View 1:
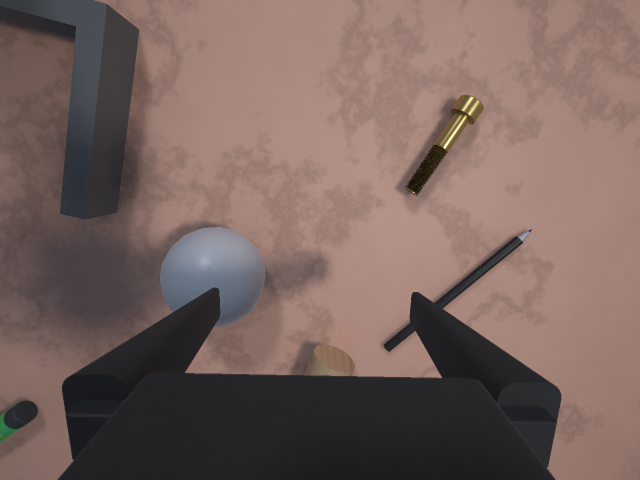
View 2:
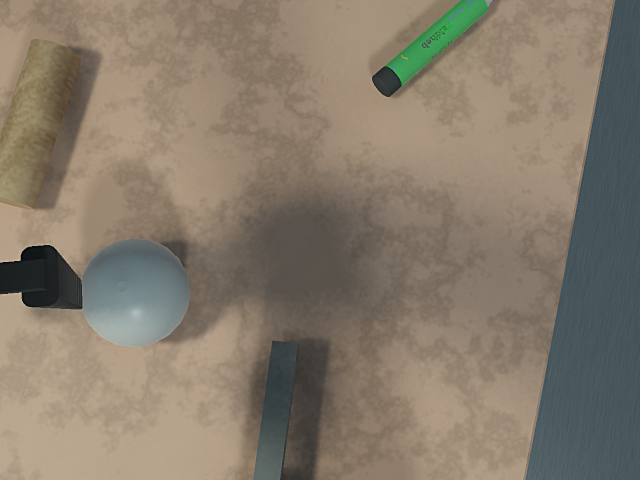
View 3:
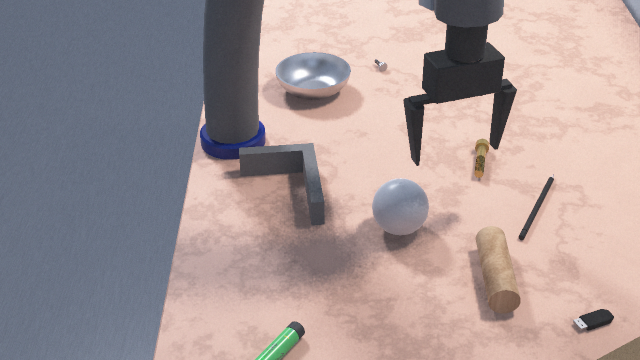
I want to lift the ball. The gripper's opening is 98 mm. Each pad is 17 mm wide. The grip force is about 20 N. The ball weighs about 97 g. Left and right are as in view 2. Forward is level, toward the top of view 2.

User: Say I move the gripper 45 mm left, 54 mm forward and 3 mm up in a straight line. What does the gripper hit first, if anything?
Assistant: Nothing
